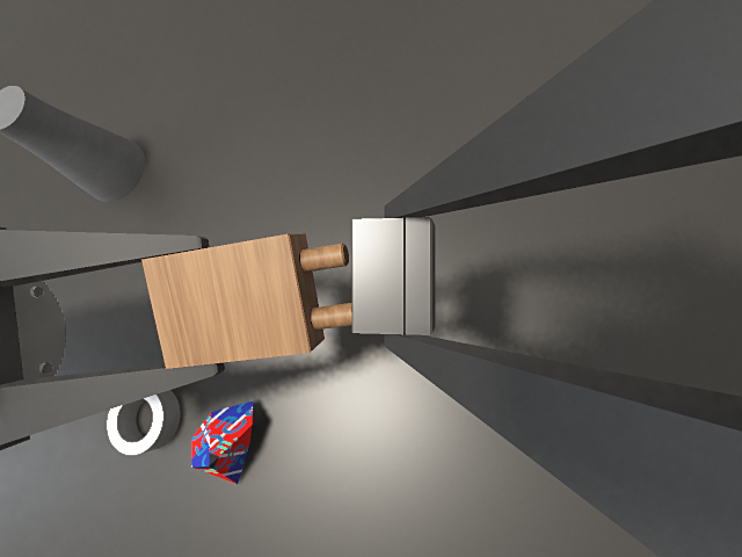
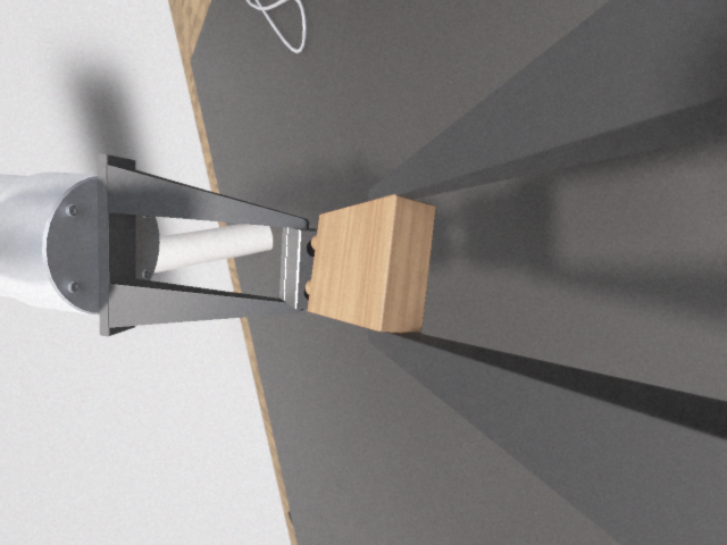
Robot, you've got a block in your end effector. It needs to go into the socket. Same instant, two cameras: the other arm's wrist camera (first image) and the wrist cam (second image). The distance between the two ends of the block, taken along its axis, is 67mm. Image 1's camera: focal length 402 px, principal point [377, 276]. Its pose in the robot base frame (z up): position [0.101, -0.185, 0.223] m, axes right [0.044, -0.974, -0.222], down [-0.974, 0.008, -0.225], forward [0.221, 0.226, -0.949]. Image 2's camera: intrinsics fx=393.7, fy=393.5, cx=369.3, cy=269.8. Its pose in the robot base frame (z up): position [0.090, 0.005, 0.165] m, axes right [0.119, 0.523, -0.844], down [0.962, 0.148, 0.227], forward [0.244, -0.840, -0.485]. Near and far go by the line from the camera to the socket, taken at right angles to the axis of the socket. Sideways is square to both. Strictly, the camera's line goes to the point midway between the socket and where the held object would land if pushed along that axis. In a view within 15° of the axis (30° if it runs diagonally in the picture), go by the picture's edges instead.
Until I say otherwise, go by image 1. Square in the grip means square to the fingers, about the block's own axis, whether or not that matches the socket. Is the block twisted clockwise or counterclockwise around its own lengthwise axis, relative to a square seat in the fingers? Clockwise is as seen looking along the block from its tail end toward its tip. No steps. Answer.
clockwise
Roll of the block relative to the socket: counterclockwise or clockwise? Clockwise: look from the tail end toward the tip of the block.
clockwise
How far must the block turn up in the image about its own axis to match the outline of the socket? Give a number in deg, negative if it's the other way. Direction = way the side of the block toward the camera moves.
7
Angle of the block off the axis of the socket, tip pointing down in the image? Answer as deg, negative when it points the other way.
-8
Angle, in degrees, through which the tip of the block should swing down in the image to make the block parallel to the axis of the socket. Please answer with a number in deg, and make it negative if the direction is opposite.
8
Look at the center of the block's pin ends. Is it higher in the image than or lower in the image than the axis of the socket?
lower
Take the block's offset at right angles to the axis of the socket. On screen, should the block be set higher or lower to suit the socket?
higher
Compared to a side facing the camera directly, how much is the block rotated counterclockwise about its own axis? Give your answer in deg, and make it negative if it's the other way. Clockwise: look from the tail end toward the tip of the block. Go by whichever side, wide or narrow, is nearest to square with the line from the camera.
-6
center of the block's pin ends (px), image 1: [351, 284]
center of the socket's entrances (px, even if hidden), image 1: [357, 276]
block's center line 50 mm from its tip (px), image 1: [211, 304]
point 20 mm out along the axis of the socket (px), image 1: [297, 276]
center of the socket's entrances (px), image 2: [314, 270]
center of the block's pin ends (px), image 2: [315, 265]
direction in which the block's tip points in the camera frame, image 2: [-0.51, -0.01, 0.86]
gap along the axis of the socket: 2 mm
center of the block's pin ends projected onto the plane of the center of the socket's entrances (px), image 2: [314, 264]
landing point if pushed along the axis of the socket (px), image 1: [357, 284]
